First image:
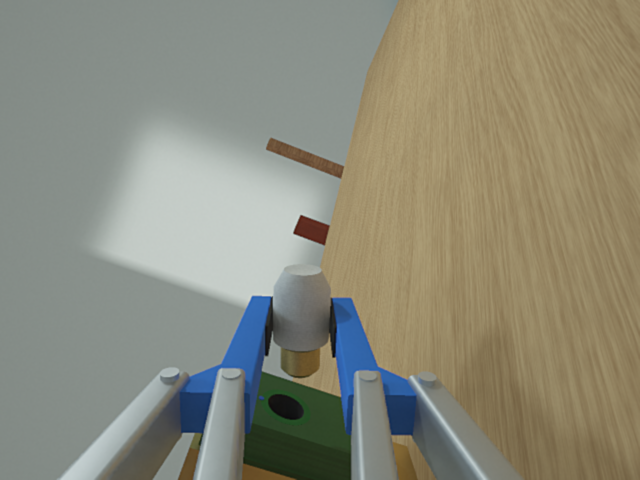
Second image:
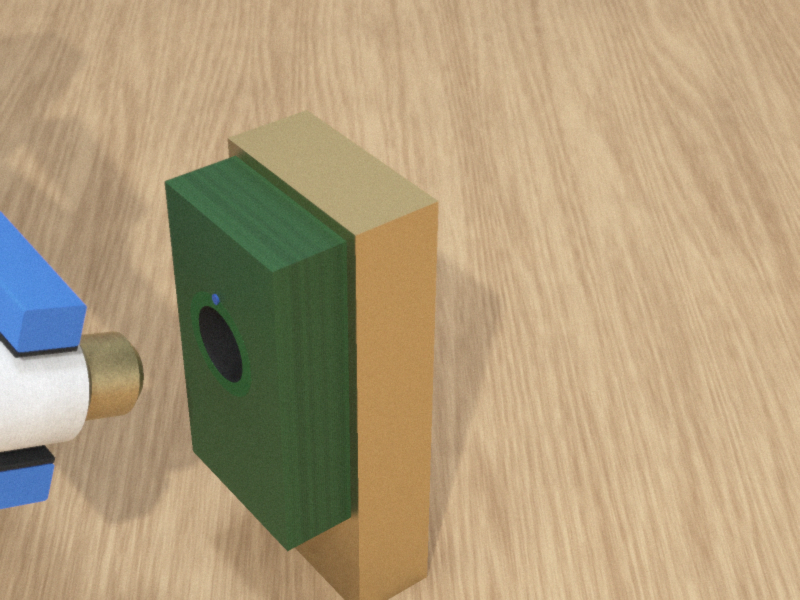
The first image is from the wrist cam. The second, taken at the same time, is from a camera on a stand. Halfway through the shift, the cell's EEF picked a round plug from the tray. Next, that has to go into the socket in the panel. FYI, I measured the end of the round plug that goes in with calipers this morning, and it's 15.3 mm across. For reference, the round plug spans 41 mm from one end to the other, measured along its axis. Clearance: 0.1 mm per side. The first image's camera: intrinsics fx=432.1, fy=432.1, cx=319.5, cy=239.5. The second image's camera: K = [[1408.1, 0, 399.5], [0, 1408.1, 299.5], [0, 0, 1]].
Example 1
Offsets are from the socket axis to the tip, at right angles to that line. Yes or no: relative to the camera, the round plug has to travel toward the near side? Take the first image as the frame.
No

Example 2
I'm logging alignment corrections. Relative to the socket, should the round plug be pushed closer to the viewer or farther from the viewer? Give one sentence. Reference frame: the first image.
It should be pushed farther from the viewer.

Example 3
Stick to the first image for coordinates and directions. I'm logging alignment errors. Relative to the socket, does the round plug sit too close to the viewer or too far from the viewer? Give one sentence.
It sits too close to the viewer.

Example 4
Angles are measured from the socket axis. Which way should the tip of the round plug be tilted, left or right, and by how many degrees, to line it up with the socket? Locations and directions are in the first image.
Left, 19 degrees

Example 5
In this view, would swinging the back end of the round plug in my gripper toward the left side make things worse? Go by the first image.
Yes

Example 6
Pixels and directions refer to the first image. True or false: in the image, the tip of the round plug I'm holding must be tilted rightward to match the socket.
False

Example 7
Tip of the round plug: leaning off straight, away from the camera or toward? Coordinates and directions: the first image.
Away

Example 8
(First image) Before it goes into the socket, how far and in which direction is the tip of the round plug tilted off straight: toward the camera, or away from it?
4° away from the camera
